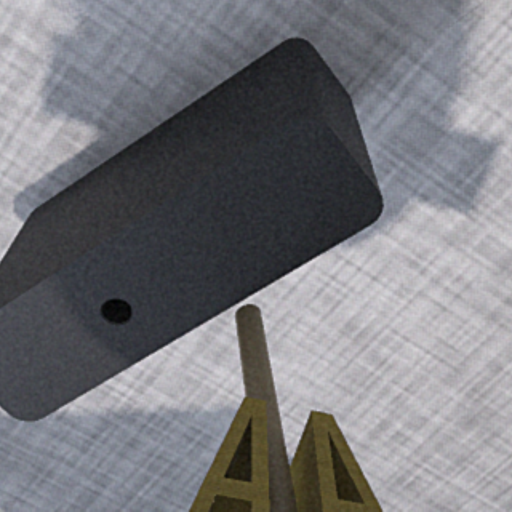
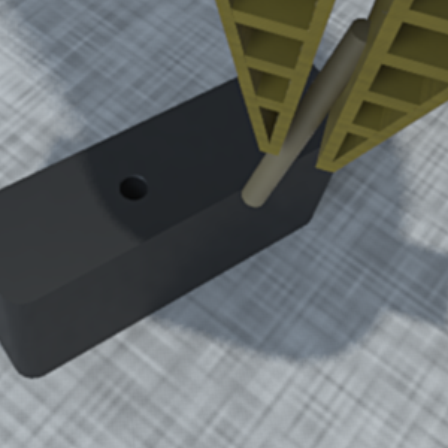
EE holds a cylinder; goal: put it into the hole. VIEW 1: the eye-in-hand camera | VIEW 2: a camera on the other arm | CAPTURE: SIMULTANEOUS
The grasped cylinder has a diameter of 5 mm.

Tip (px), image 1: (248, 314)
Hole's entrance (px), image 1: (116, 311)
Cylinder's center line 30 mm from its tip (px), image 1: (274, 479)
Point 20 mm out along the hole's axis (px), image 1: (86, 408)
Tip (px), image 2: (253, 195)
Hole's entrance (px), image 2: (133, 187)
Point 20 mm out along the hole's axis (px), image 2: (139, 128)
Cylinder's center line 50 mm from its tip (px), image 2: (361, 38)
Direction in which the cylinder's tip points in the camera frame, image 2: [-0.23, 0.47, 0.85]
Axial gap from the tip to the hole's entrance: 0.5 mm
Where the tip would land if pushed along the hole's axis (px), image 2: (252, 197)
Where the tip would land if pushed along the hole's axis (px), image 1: (248, 312)

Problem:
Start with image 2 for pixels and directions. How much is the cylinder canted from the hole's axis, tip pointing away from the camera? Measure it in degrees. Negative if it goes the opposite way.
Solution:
1

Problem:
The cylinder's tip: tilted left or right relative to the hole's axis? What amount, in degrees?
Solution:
Left, 9 degrees

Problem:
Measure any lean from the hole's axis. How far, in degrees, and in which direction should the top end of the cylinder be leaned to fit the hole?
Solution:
9° to the left

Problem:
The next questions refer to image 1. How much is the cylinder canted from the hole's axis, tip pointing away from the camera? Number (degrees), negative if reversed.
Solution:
0
